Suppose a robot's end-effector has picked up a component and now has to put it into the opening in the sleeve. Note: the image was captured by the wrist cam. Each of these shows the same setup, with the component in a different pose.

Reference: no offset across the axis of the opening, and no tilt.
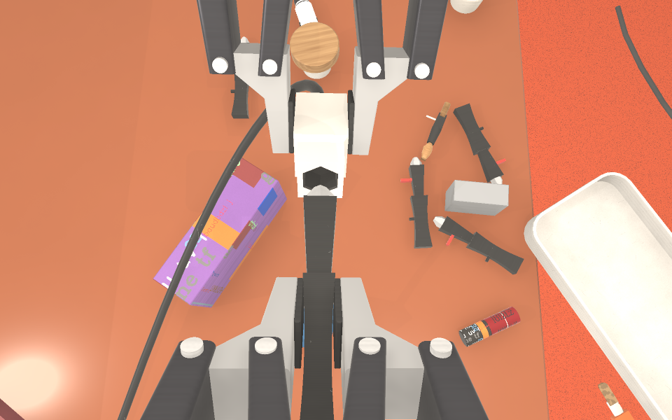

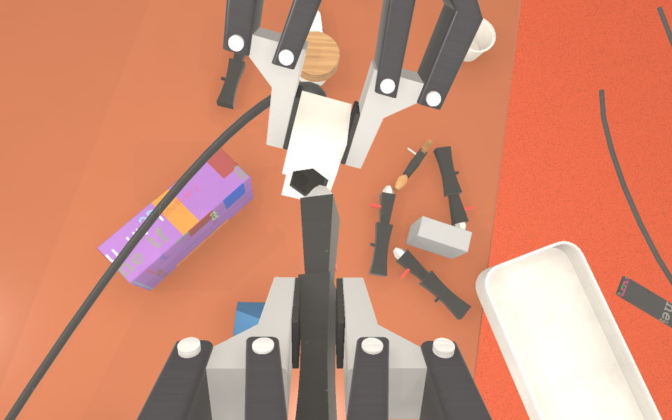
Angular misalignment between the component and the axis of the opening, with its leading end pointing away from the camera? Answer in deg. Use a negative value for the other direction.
-1.6

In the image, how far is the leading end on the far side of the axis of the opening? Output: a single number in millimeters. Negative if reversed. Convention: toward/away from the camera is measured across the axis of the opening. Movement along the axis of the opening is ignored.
+2

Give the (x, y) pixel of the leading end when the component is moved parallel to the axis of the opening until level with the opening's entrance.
(320, 188)

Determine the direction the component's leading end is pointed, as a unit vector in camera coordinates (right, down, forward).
[-0.02, -0.77, 0.64]

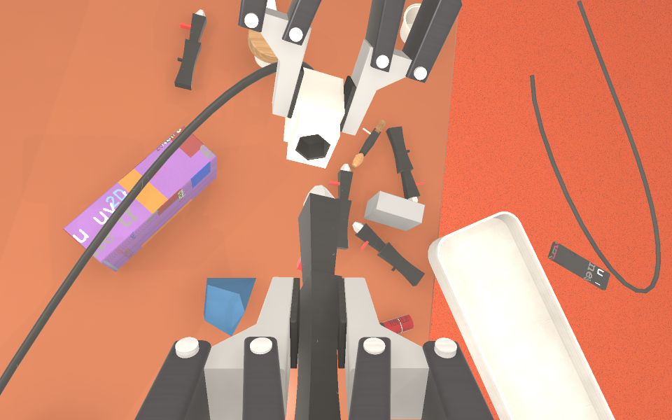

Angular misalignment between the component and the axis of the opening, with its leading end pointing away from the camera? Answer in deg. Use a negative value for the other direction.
-1.3

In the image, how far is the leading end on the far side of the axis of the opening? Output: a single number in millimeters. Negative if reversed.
-4

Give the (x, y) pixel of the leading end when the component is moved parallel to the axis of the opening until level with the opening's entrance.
(320, 139)

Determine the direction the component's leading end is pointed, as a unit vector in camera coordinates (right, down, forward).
[-0.02, -0.77, 0.64]

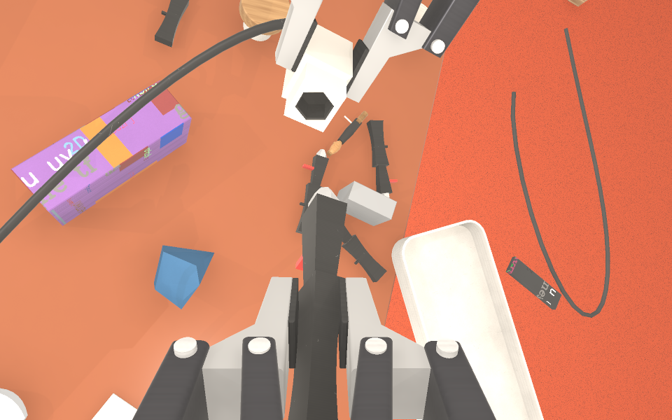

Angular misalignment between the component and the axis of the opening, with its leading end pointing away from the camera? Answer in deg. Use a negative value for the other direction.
0.0

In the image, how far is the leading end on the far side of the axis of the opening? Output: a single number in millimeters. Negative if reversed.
+14

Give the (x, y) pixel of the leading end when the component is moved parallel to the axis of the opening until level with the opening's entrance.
(328, 139)

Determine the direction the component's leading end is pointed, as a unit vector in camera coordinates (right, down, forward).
[0.02, -0.75, 0.66]
